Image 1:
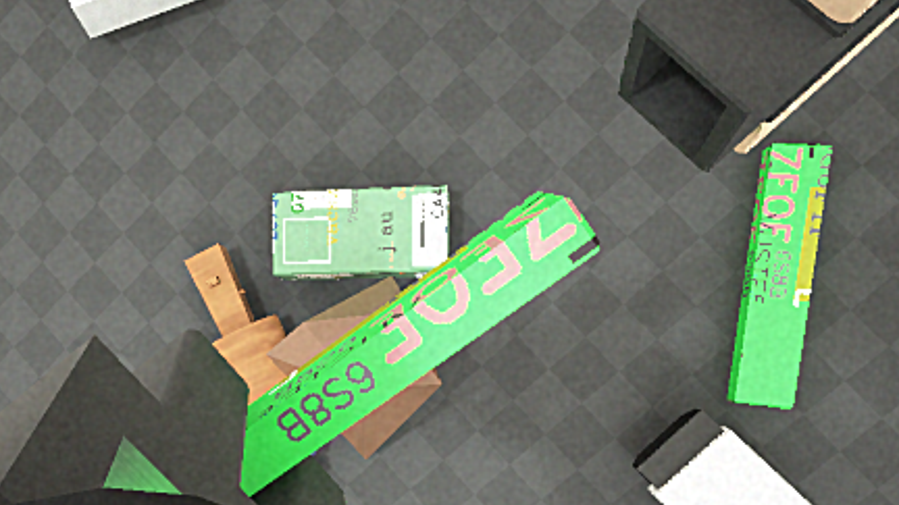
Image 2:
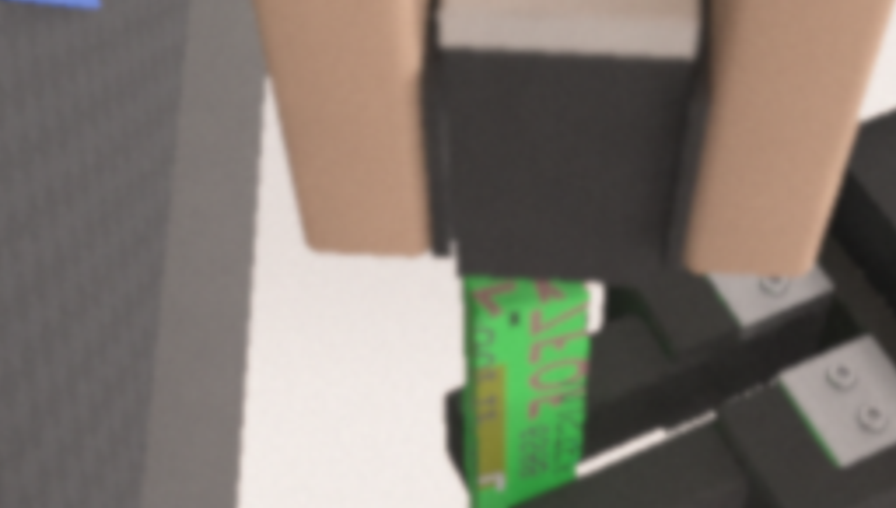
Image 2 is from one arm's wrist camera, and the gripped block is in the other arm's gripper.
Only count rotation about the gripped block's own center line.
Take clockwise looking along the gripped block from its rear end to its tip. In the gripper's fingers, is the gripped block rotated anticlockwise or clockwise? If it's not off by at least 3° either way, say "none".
anticlockwise
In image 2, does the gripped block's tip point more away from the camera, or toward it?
toward
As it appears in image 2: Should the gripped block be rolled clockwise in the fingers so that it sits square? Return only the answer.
no
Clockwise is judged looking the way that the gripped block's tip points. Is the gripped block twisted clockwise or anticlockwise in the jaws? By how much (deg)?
anticlockwise, 9.3°
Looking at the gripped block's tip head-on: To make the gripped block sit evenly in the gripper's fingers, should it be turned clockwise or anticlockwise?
anticlockwise
